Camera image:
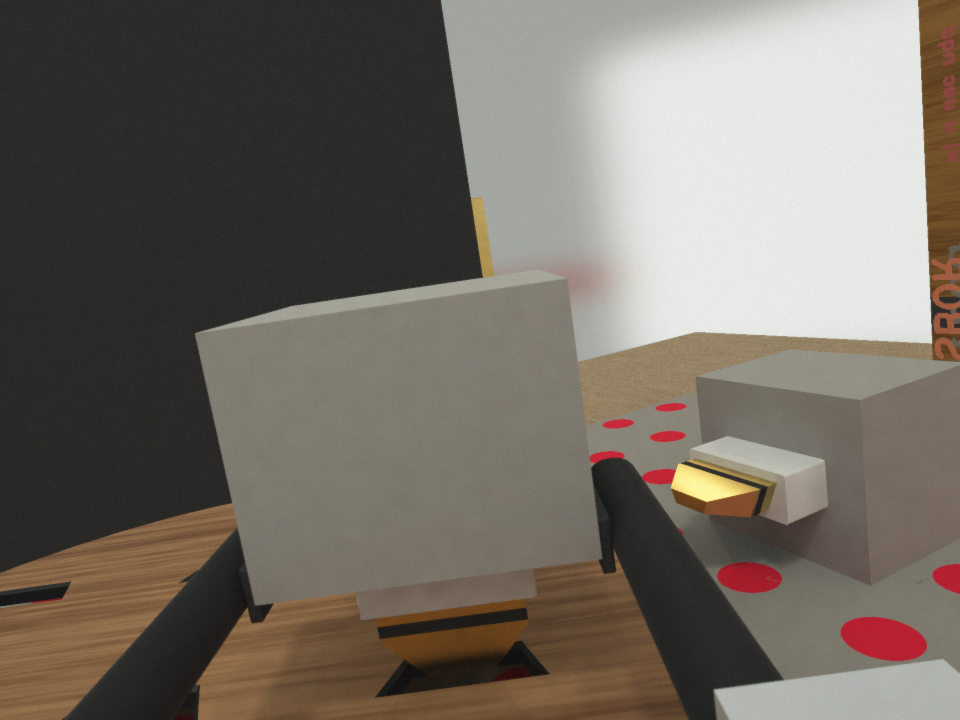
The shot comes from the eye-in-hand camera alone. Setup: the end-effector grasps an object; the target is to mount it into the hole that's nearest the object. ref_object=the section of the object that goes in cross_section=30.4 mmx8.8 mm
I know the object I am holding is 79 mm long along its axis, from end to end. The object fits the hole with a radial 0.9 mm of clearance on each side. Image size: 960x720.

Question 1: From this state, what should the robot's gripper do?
It's lined up and straight, so guide it straight in.
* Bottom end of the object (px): [462, 666]
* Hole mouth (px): [463, 666]
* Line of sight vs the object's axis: 56.0 deg
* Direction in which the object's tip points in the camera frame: [0.15, 0.98, 0.16]
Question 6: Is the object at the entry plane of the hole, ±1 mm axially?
Yes
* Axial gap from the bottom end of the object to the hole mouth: 0.02 cm
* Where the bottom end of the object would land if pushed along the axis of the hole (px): [462, 666]
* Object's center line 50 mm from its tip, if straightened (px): [423, 441]
